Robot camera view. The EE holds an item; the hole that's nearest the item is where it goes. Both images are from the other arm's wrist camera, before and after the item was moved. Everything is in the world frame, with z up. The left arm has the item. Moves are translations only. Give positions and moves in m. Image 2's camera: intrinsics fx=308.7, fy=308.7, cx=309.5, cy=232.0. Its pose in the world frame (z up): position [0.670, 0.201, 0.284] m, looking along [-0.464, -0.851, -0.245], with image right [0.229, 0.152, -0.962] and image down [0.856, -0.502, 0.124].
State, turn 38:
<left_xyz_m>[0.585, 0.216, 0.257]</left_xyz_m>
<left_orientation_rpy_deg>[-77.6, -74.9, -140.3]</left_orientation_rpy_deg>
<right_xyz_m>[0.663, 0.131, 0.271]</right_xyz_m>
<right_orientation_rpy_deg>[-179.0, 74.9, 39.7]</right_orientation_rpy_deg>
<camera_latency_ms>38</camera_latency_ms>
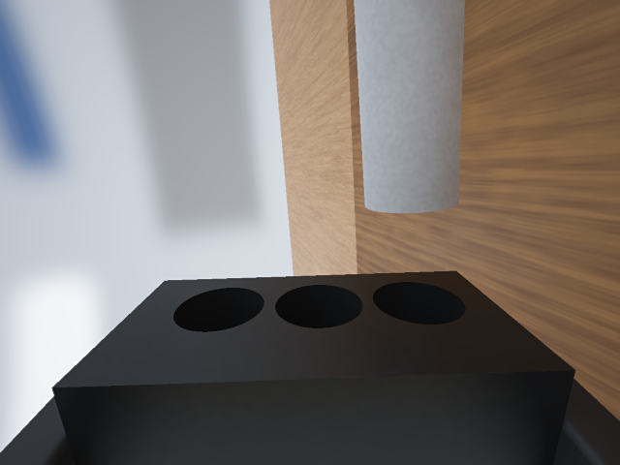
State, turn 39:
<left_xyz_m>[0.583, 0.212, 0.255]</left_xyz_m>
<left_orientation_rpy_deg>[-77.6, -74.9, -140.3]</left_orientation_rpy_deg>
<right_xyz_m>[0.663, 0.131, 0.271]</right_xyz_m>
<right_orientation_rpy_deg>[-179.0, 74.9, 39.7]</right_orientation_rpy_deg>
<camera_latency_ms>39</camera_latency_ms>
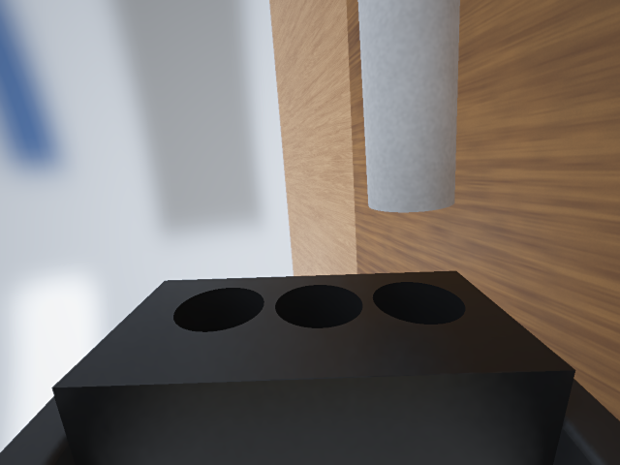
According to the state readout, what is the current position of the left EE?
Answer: [0.583, 0.212, 0.255]
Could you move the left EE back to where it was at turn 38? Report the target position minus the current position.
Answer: [0.002, 0.004, 0.002]
